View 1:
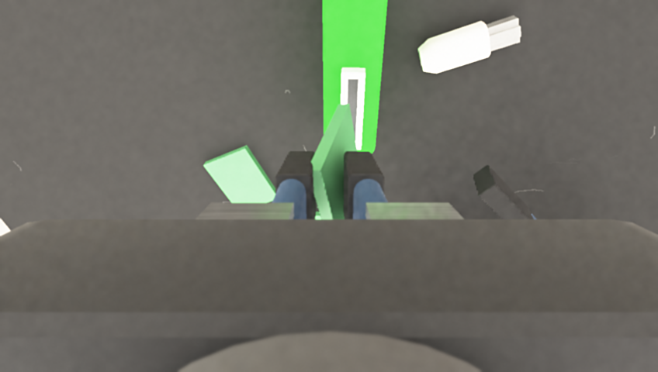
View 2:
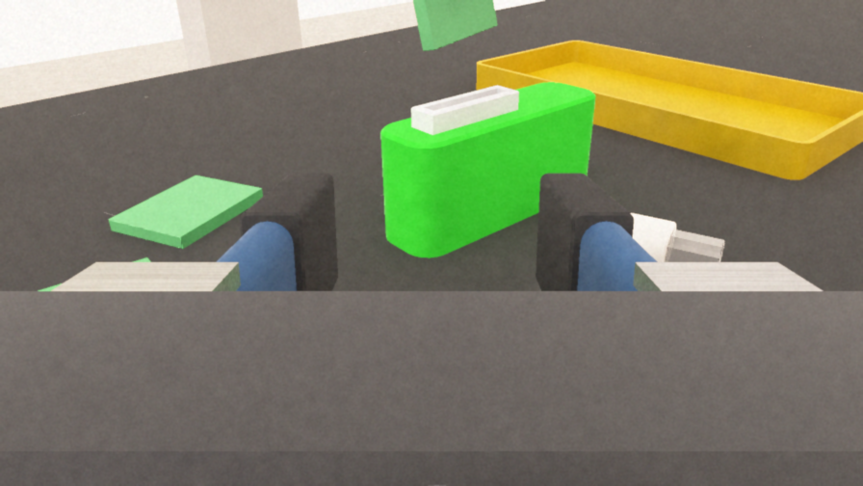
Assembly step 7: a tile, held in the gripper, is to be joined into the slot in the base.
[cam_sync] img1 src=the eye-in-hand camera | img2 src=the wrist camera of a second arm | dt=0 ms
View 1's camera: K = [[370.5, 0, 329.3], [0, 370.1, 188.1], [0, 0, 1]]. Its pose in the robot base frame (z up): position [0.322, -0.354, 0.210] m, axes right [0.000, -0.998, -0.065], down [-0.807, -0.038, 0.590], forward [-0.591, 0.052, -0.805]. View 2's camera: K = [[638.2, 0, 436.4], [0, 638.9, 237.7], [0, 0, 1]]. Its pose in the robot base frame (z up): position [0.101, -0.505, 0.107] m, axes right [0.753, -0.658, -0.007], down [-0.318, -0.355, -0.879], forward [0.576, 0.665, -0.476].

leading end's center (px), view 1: [350, 138]
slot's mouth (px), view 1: [351, 113]
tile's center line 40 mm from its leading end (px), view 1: [327, 200]
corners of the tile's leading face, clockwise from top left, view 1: [338, 104], [349, 103], [360, 168], [350, 168]
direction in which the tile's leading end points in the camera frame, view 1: [0.25, -0.65, 0.72]
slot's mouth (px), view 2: [467, 98]
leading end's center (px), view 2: [462, 37]
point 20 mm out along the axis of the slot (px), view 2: [468, 36]
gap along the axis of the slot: 20.0 mm
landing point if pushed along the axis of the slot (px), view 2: [461, 100]
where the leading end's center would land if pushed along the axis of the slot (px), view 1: [351, 118]

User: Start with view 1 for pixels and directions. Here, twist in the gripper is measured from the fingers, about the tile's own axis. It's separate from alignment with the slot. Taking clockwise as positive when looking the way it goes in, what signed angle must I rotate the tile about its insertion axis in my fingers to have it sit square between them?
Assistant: 11°

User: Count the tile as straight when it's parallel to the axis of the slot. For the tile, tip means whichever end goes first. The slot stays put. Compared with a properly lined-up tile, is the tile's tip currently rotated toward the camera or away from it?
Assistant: The tip is rotated 6° toward the camera.

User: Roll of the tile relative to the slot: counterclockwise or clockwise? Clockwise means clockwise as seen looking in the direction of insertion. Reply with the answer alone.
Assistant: counterclockwise

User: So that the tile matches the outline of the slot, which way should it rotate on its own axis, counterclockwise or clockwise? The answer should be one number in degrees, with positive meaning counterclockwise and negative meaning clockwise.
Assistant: -10
